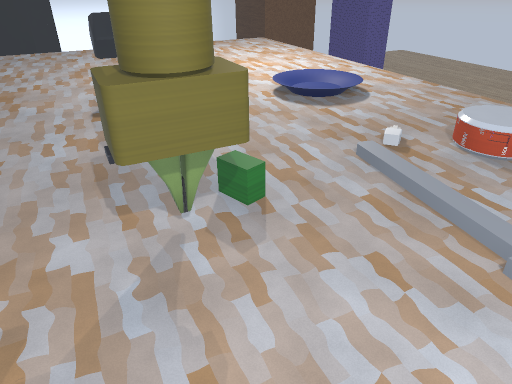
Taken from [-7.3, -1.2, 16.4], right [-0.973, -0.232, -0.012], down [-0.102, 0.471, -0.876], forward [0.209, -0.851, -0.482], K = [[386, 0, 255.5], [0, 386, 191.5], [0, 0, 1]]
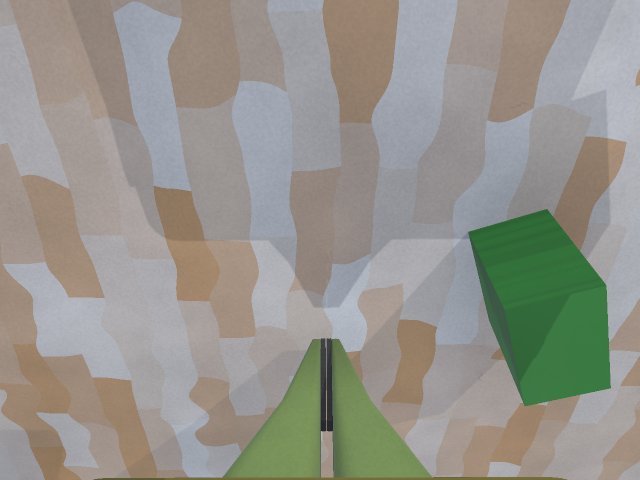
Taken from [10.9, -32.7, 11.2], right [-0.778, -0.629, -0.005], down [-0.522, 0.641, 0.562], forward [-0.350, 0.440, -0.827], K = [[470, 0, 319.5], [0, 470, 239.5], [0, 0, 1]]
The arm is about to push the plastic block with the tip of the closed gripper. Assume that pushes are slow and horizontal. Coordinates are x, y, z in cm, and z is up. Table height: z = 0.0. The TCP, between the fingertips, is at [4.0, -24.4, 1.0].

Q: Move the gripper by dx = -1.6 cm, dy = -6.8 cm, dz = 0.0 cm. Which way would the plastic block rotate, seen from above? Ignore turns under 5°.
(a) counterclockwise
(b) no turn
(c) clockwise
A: c
